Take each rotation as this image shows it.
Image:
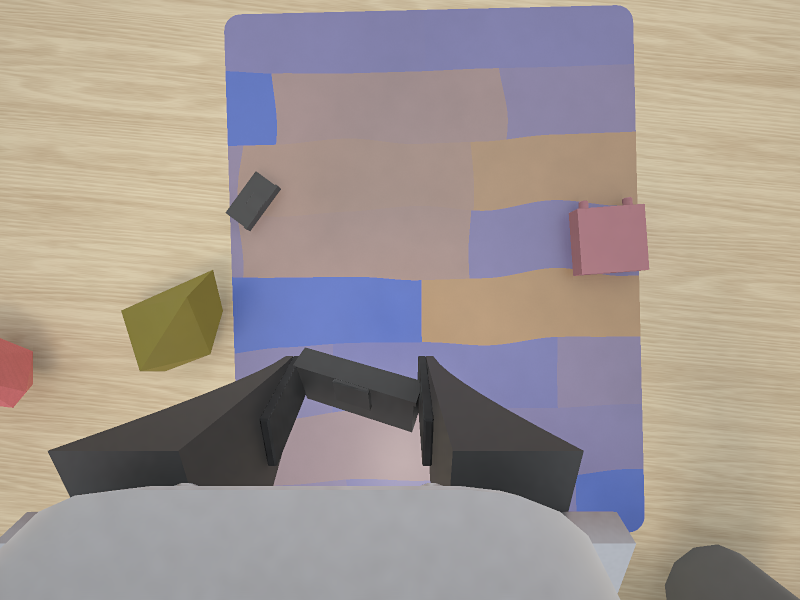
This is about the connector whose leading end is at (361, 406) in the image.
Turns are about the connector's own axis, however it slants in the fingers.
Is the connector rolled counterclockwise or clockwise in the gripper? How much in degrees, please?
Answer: 19° clockwise
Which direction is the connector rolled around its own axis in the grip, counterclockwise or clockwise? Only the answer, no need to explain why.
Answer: clockwise
